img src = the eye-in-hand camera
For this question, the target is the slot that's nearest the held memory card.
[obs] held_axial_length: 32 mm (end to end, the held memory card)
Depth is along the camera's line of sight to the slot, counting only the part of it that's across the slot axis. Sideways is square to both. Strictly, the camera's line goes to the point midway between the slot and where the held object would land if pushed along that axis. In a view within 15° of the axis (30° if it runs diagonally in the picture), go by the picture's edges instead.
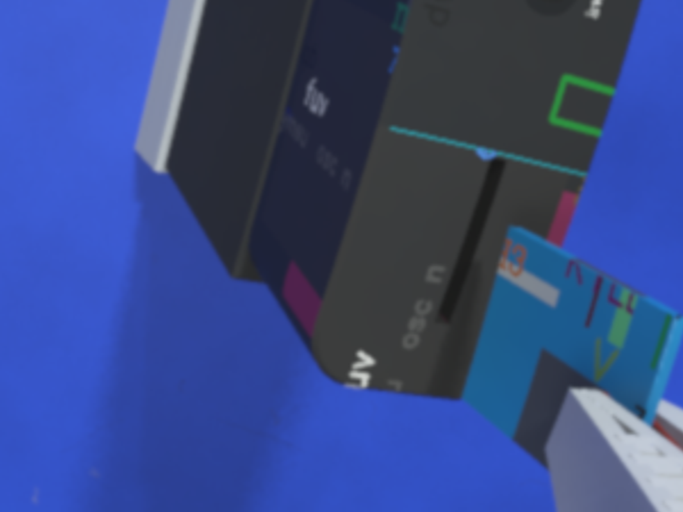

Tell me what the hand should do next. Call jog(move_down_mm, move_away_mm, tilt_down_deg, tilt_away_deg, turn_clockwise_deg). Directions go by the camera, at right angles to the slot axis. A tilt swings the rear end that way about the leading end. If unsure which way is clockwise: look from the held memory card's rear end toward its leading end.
jog(-4.9, -4.3, 8, -3, 2)
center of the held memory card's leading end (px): [491, 314]
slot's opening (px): [470, 243]
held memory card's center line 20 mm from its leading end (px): [583, 377]
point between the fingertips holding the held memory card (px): [602, 422]
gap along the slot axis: 8.3 mm
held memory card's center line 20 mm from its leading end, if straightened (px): [564, 391]
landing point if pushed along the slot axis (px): [464, 287]
